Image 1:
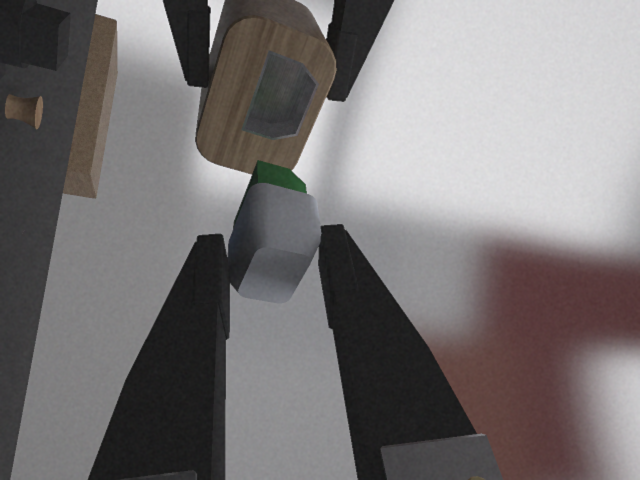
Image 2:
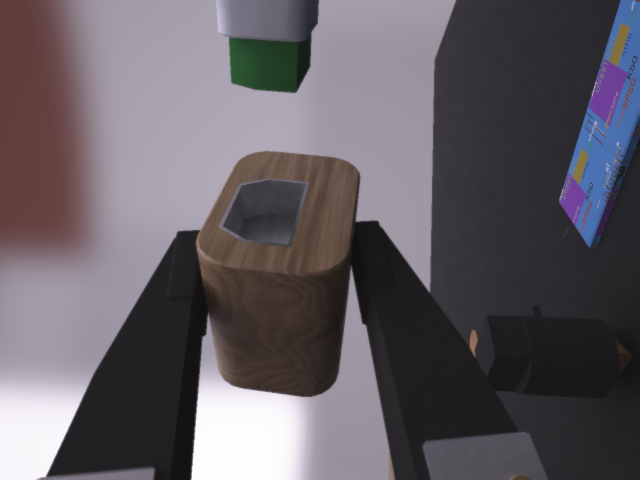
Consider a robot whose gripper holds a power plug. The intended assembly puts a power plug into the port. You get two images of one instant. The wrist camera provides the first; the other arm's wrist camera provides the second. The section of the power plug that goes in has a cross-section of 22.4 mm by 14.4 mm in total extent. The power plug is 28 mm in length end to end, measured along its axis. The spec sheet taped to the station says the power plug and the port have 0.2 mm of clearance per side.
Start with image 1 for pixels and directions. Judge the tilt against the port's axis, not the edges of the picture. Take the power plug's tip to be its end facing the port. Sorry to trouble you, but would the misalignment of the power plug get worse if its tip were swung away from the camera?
No

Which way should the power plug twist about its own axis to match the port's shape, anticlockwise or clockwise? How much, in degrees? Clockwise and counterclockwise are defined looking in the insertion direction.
clockwise, 1.2°

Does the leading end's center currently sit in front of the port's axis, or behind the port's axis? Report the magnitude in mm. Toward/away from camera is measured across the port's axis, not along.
behind, 17.2 mm

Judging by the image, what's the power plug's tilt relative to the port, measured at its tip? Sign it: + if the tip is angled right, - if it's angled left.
3.2°

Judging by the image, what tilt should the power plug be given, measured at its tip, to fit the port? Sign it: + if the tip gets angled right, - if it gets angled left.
-3.2°
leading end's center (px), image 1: [270, 198]
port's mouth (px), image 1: [281, 101]
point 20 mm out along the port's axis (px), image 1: [288, 132]
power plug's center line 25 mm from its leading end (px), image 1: [273, 267]
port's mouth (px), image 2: [265, 208]
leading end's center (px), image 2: [272, 76]
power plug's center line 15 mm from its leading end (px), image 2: [271, 2]
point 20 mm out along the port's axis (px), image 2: [260, 125]
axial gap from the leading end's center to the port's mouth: 22.7 mm
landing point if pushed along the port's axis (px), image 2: [274, 164]
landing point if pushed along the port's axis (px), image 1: [265, 158]

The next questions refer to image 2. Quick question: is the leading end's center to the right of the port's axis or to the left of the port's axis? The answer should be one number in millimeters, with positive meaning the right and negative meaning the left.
+2.7

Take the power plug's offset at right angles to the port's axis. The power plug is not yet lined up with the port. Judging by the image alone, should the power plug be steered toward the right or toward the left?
Toward the left
